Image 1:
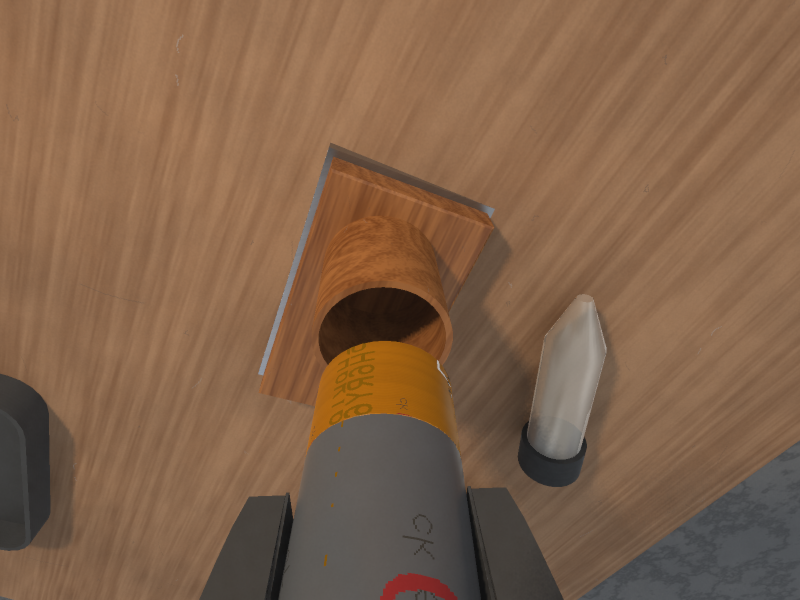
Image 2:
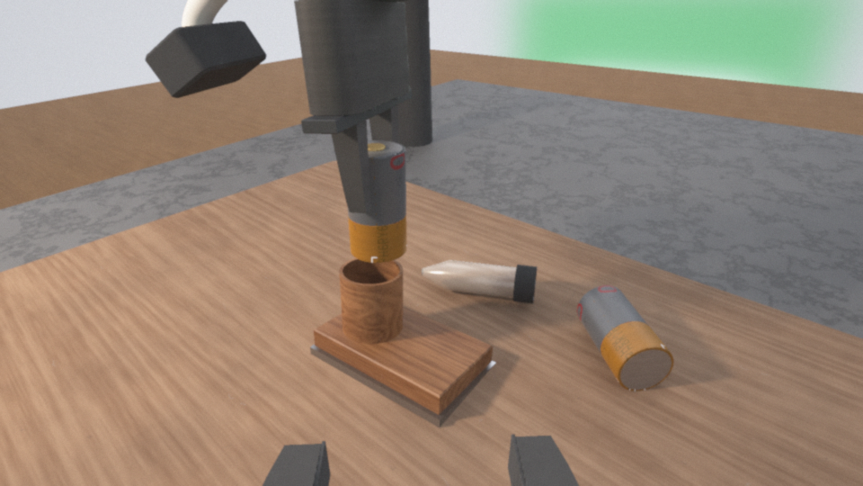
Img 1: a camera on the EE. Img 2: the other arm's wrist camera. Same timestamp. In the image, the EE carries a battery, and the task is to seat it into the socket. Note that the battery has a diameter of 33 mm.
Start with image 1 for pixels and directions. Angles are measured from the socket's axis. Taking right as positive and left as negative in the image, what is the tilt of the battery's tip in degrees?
2°

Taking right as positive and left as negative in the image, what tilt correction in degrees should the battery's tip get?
-2°

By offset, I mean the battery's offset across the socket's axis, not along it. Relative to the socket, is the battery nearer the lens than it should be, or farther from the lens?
Farther

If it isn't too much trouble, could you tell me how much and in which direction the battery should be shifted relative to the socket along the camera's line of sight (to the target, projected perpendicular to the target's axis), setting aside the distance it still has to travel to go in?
4.9 mm toward the camera
